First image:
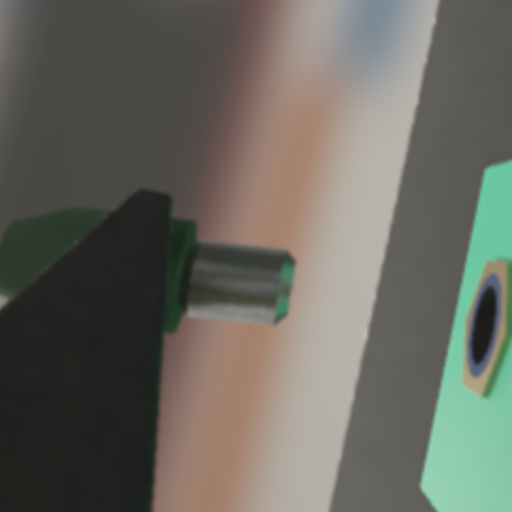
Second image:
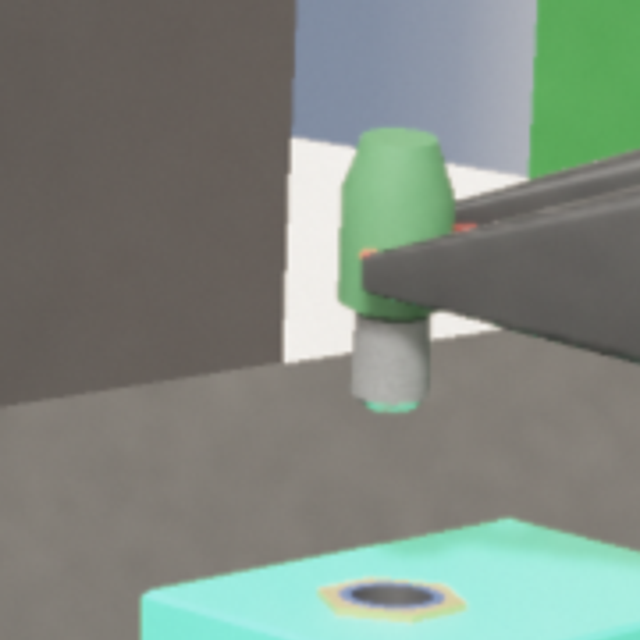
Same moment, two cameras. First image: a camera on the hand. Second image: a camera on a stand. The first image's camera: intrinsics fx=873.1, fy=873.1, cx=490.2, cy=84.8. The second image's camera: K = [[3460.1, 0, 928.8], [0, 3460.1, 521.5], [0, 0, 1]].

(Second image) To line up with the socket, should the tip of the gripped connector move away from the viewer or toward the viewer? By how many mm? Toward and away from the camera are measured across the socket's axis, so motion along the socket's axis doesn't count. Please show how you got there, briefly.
The second image: leading end at [389, 402], socket at [392, 595]
The first image: leading end at [292, 288], socket at [483, 324]
Let g be the gap along the axis, d the offset away from the second image's camera, and s the offset to the right in the second image
s ≈ -1.4 mm
In the second image it looks 25.2 mm out along the axis: 0.97 g + 0.25 d = 25.2
In the first image it looks 0.1 mm across the axis (down is positive): -0.66 d + 0.75 s = 0.1
Solving: g = 26.4 mm, d = -1.7 mm
Answer: 1.7 mm away

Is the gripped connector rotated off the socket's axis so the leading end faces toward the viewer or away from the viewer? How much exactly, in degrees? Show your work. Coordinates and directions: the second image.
If it were straight, the gripped connector would be seen about 79° from end-on
It's seen about 71° from end-on
Its back end leans 79 - 71 = 8° toward the viewer, so its leading end points away from the viewer
Answer: 8 degrees away

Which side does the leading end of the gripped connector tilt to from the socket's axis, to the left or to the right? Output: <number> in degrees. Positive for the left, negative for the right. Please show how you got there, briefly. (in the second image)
Leading end at [389, 402]
30 mm back along its center line: [398, 181]
If it were straight, that would be at [399, 175]
The difference has a component of 1.1 px to the left
At about 7.87 px/mm, that's 1.1 / 7.87 = 0.1 mm
Its back end leans asin(0.1 / 30) = 0° that way
Answer: 0
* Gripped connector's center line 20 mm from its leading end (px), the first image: [137, 271]
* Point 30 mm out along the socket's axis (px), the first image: [267, 282]
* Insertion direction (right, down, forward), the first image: [0.94, 0.25, 0.23]
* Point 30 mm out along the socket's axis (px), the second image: [401, 374]
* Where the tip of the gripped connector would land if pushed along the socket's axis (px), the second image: [381, 598]
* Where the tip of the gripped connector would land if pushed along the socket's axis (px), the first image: [479, 324]
